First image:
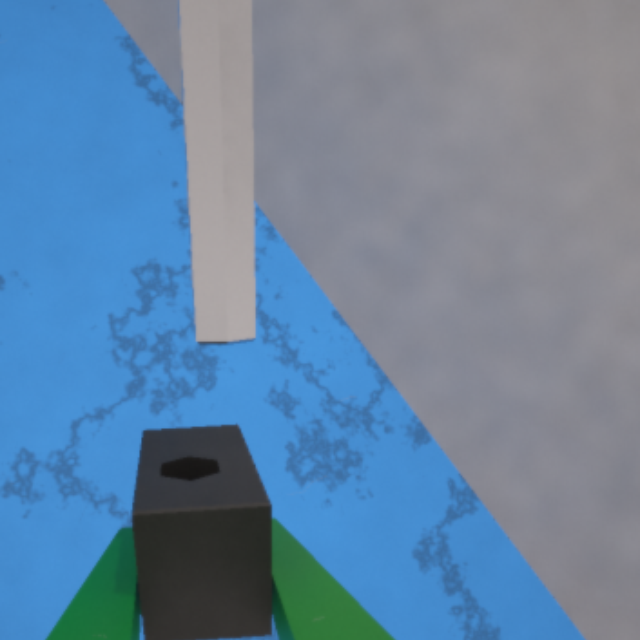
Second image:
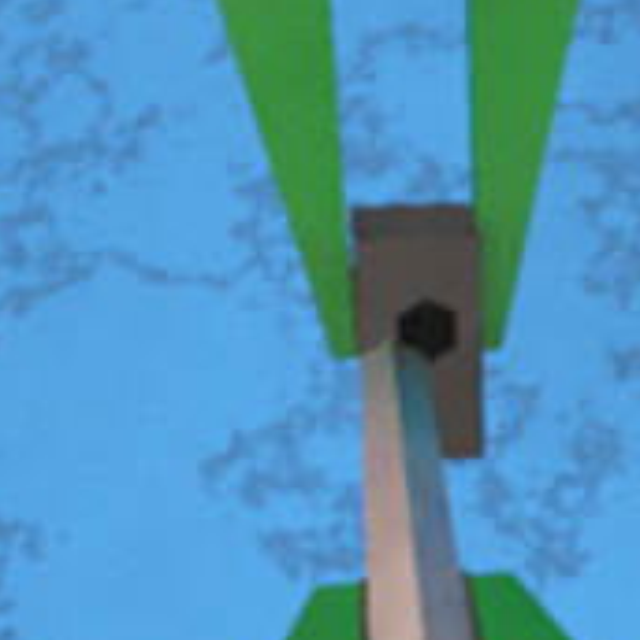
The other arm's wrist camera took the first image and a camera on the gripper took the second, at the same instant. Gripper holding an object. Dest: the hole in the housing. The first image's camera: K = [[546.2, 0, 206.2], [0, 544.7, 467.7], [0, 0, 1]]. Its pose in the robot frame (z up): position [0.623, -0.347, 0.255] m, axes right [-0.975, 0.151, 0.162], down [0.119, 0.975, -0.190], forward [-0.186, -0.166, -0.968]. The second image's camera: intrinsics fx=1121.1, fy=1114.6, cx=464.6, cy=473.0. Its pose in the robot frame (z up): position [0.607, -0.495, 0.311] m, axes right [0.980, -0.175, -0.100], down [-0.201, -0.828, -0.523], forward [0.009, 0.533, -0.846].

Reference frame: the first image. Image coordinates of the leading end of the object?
[224, 340]
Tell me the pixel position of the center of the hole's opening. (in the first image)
[189, 467]
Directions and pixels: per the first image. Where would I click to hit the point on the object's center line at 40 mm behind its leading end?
[215, 64]
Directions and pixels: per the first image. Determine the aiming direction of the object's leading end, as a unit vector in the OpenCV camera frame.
[0.04, 0.94, 0.35]
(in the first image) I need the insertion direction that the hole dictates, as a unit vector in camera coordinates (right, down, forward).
[0.04, 0.93, 0.37]
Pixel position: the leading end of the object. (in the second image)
[392, 371]
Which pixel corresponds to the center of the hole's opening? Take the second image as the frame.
[427, 331]
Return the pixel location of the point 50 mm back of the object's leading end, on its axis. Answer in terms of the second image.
[407, 522]
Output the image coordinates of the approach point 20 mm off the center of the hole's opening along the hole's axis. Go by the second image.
[435, 368]
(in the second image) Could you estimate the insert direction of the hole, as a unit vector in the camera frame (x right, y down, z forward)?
[-0.10, -0.43, 0.90]
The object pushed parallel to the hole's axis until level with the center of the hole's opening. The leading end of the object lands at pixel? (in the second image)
[387, 326]
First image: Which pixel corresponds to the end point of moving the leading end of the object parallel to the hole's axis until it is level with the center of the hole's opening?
[228, 468]
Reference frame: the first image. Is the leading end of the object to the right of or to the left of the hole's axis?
Right
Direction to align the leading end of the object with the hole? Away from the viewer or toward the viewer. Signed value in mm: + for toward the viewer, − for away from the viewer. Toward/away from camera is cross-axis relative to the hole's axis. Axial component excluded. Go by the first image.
-1
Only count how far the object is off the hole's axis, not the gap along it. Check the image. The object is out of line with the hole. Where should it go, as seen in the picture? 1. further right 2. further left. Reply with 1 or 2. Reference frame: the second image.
1
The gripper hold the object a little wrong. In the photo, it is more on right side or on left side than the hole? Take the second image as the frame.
Left side
